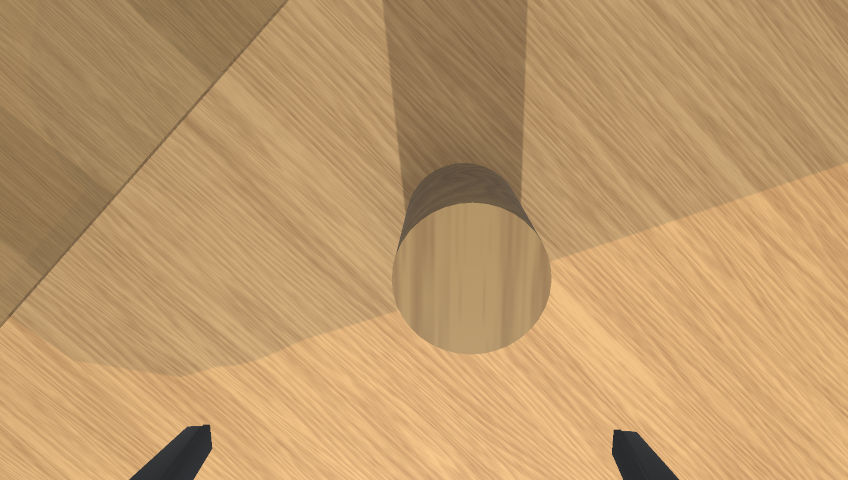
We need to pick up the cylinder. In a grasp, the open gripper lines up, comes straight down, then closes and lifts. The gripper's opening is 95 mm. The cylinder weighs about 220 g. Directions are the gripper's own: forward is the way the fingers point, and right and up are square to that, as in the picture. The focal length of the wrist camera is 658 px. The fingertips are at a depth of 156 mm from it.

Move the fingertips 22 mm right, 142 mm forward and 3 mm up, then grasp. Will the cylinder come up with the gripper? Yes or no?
Yes

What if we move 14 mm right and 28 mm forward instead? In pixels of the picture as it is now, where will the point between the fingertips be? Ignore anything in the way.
(465, 384)

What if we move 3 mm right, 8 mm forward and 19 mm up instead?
(422, 352)

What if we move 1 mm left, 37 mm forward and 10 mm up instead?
(412, 338)

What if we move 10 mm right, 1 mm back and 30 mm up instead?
(452, 320)
